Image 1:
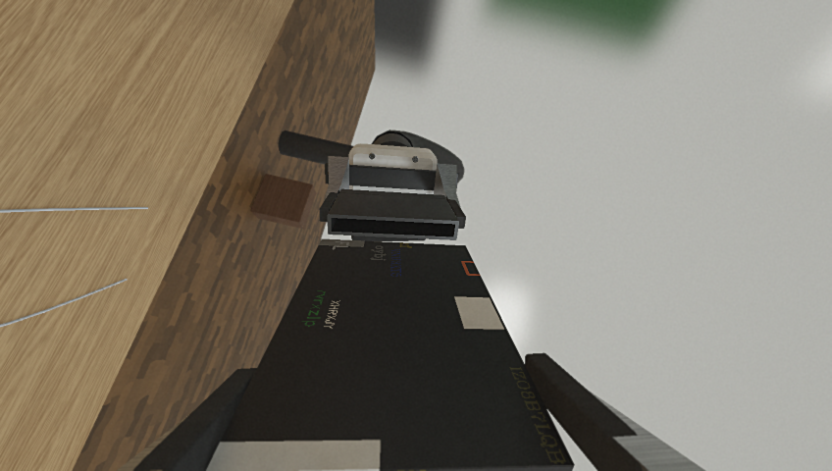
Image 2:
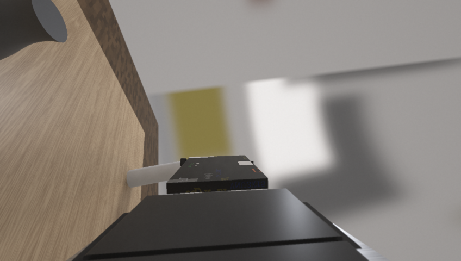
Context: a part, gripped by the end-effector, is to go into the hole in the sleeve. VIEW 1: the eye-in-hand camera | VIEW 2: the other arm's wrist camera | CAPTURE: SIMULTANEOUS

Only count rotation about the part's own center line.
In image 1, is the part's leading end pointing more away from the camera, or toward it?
away

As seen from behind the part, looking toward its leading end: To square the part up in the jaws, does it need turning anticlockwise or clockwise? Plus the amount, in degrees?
anticlockwise, 4°

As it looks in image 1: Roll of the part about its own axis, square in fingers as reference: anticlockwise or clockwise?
clockwise
